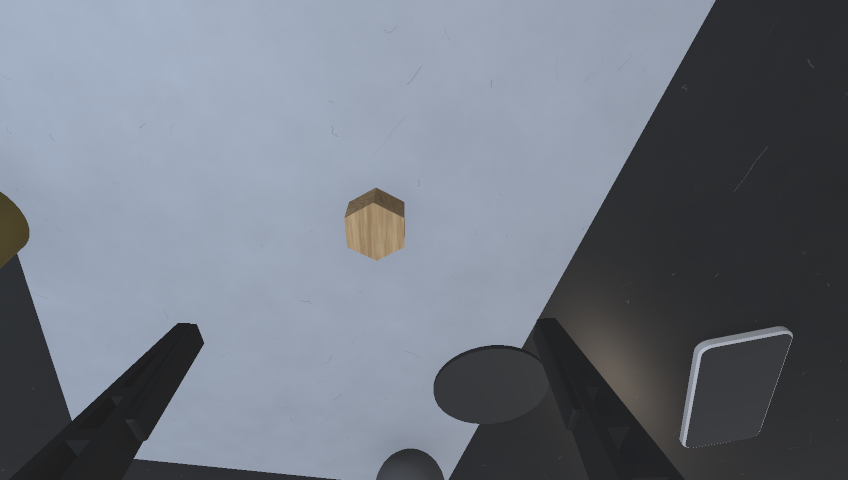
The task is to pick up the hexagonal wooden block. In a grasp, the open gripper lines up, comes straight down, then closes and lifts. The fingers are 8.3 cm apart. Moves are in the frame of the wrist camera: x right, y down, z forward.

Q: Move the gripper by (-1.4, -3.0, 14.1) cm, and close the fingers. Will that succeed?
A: Yes.

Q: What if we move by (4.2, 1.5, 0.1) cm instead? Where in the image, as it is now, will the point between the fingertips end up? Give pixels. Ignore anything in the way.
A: (537, 388)

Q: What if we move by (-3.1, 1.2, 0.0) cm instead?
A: (248, 379)

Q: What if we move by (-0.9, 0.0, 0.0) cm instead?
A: (333, 330)

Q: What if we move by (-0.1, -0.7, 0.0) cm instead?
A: (365, 301)

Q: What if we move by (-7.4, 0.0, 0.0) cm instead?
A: (74, 330)

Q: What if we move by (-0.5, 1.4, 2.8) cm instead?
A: (366, 354)

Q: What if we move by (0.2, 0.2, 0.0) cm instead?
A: (378, 338)

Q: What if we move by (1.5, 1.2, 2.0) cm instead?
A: (428, 355)
